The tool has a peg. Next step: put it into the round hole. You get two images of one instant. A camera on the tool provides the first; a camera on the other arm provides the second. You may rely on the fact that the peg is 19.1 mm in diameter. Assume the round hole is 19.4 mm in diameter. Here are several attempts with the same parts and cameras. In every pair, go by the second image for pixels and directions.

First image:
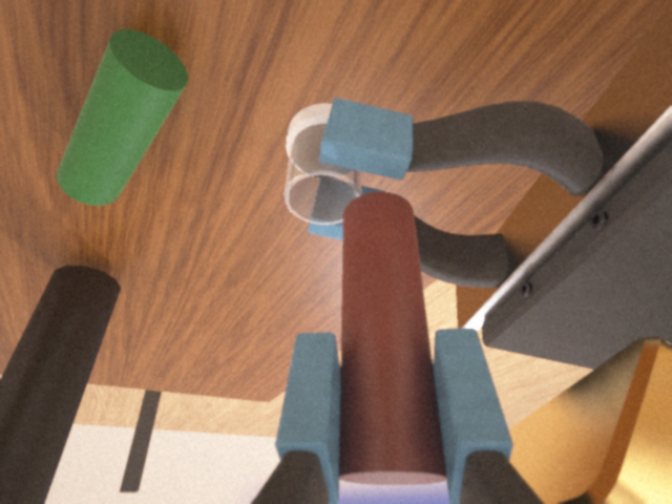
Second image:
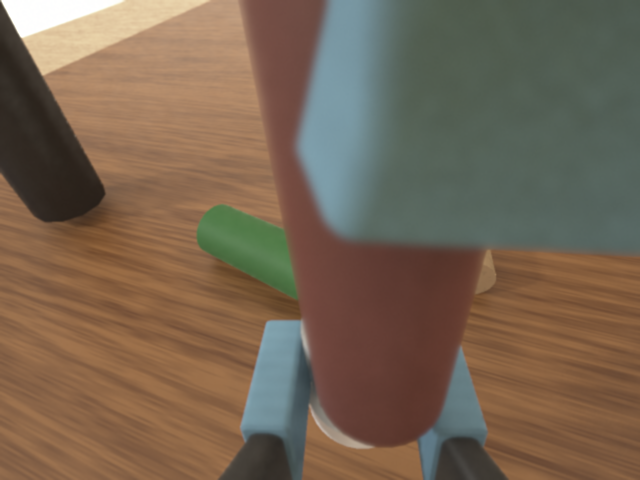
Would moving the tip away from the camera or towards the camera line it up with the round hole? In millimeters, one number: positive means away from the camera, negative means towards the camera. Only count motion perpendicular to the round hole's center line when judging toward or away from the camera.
15
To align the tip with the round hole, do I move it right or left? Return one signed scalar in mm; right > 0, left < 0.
-4
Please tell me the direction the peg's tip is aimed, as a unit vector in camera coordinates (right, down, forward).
[0.08, 0.76, 0.65]

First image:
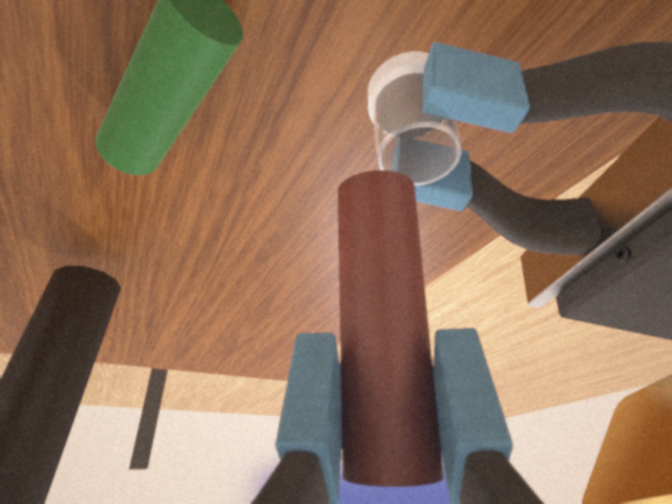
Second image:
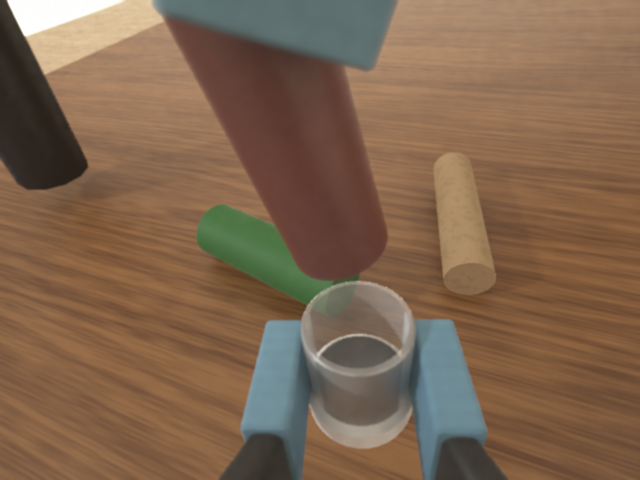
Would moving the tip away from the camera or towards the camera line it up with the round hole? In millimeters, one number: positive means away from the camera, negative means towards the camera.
-11
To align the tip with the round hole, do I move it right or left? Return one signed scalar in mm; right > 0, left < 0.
2
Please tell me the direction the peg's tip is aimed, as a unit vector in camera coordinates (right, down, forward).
[0.30, 0.69, 0.66]
